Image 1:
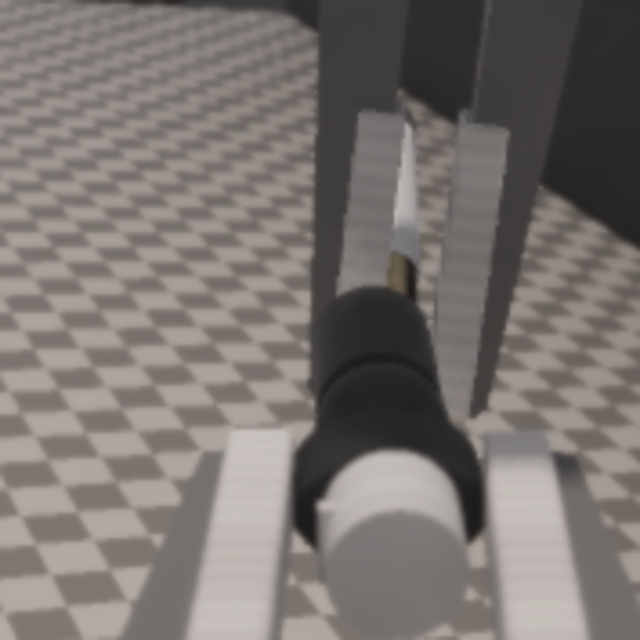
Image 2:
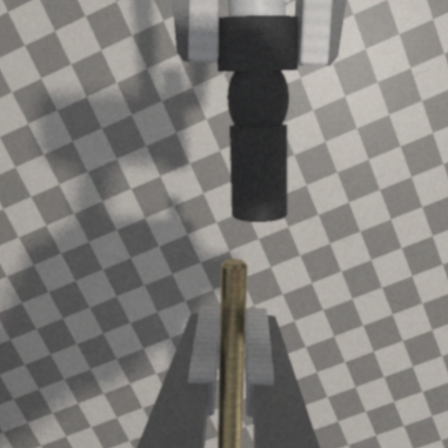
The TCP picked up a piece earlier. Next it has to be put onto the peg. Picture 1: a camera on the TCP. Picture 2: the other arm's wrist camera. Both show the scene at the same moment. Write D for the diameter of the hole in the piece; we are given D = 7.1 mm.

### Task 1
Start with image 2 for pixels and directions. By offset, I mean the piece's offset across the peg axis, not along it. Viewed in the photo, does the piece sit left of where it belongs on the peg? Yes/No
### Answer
No
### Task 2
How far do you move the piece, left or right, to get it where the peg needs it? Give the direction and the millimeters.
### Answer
5.2 mm left
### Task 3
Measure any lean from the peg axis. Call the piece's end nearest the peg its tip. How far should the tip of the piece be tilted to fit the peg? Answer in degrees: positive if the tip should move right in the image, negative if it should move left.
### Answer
-3°
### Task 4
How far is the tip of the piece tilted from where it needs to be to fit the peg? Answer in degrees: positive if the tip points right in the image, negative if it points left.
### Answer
+3°
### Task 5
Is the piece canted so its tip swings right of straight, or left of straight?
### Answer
Right
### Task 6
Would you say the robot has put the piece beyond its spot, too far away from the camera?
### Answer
No
